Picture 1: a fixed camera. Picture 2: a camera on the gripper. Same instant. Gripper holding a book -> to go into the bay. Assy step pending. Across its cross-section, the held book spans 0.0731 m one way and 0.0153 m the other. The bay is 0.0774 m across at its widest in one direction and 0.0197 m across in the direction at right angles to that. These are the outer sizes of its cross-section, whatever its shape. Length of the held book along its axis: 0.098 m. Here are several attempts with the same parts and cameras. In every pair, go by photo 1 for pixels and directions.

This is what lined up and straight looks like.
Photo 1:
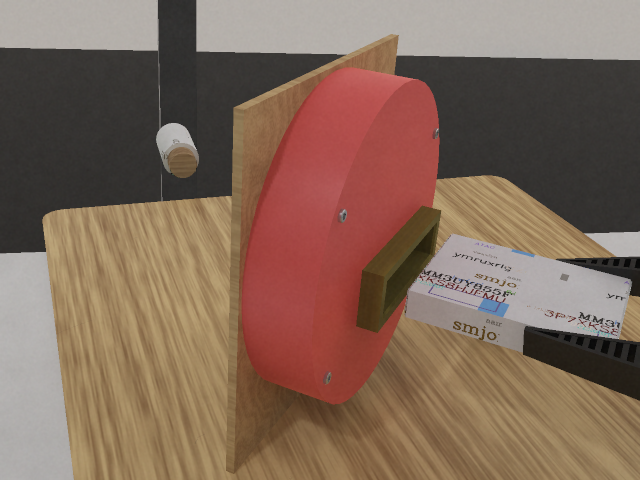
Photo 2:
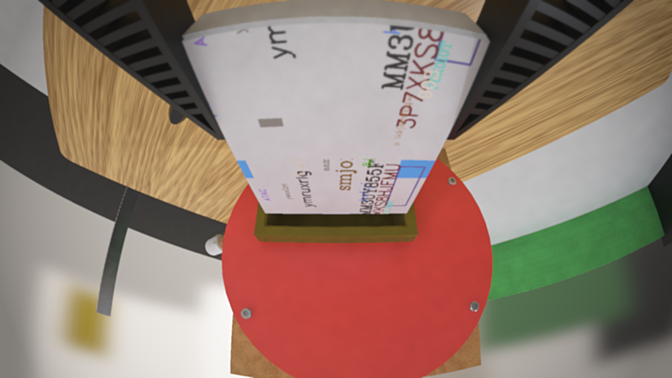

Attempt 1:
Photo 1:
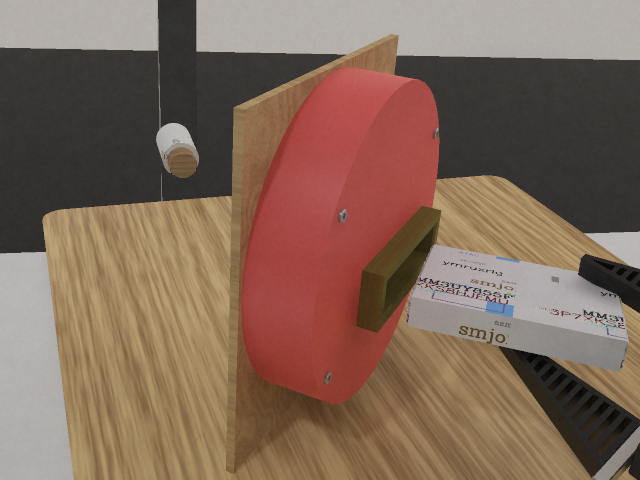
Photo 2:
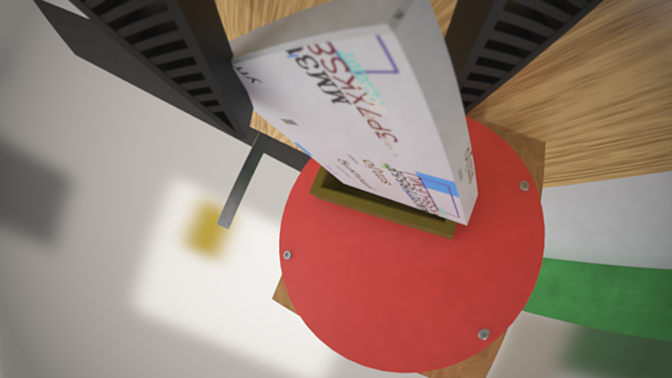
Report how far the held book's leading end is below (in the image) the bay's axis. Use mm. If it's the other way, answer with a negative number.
6.0

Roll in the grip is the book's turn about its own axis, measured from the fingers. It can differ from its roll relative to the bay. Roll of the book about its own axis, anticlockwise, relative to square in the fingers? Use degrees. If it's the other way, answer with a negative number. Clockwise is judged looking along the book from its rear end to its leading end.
-32

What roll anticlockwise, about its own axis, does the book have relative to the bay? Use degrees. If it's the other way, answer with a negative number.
-6

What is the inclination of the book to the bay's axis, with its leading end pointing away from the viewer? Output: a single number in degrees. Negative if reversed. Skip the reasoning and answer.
-8

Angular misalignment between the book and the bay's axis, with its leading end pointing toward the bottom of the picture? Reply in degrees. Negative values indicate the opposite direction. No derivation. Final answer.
4

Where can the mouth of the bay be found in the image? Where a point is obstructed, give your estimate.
(411, 267)

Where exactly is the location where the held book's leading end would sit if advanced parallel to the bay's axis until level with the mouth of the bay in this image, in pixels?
(402, 276)

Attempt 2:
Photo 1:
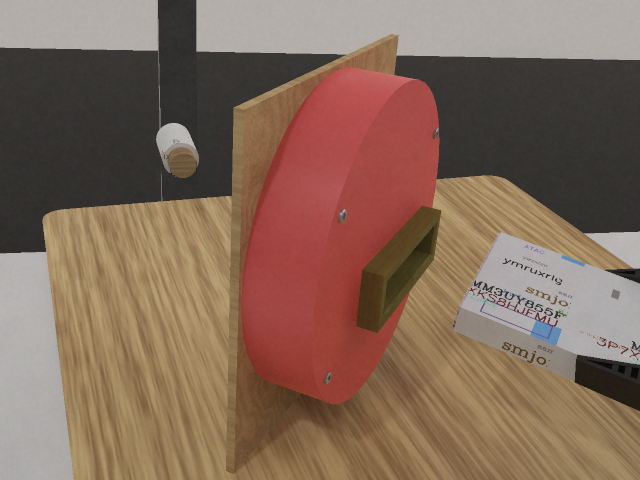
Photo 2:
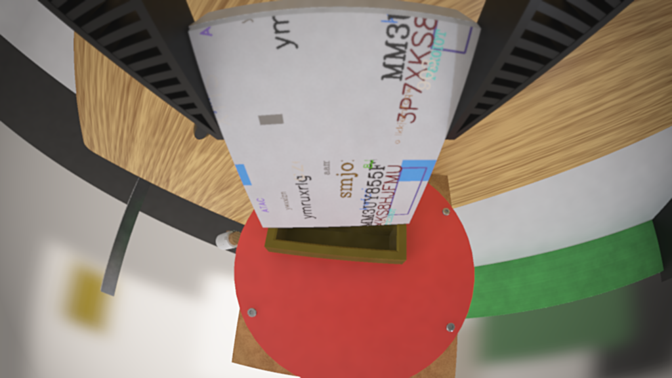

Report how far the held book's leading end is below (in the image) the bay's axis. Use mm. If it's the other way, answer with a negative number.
-3.8

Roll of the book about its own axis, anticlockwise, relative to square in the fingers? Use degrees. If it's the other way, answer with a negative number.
2

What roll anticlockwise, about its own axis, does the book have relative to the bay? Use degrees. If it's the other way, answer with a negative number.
7

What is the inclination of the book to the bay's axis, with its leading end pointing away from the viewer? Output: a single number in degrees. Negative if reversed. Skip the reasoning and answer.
-4

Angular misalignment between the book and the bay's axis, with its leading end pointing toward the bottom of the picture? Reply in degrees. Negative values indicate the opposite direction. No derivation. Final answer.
-6

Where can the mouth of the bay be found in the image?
(411, 267)

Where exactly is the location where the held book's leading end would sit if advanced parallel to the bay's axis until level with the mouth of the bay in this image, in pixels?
(412, 260)

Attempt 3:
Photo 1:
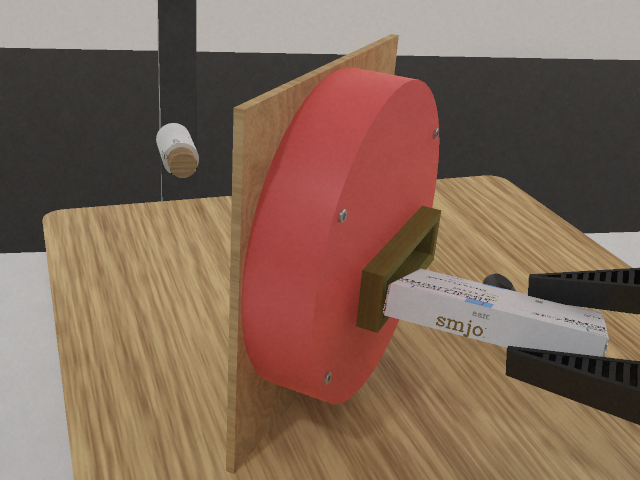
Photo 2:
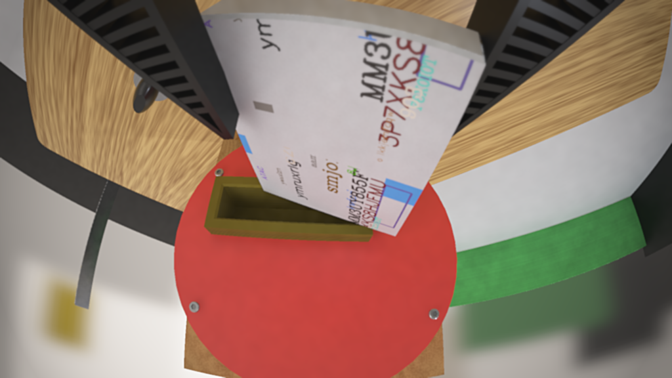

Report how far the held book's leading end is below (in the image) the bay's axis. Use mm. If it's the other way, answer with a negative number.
12.4

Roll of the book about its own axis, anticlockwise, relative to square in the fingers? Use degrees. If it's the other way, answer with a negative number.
-21

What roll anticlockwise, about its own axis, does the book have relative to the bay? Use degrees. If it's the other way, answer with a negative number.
-21

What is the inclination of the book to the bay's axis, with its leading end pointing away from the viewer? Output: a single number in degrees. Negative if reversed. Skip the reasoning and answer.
-4

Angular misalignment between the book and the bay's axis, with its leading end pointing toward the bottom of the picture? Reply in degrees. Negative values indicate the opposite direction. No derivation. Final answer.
2

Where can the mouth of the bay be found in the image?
(411, 267)

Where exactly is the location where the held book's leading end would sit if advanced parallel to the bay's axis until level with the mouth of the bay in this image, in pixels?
(396, 287)

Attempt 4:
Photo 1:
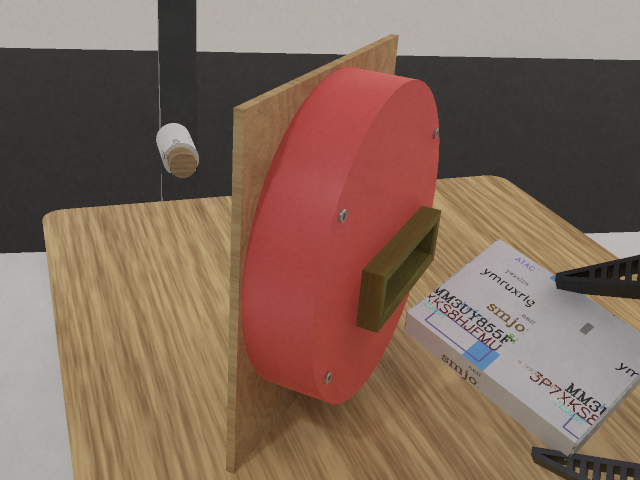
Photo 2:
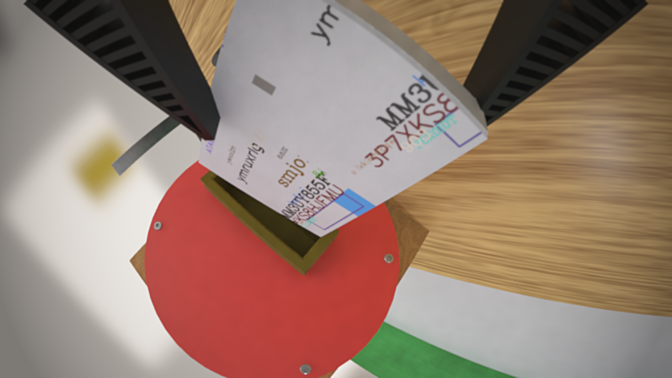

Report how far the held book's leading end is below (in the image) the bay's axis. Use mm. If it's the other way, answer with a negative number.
2.1

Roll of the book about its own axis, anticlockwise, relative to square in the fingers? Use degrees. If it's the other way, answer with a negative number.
-20

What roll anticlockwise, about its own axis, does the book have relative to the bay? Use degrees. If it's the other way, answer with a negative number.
18

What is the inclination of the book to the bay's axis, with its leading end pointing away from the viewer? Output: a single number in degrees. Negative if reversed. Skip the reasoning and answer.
11

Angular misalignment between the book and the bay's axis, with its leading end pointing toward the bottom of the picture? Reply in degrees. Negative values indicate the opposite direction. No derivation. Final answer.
-19

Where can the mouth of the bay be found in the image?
(411, 267)

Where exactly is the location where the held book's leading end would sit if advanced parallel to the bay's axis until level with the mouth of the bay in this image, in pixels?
(408, 270)
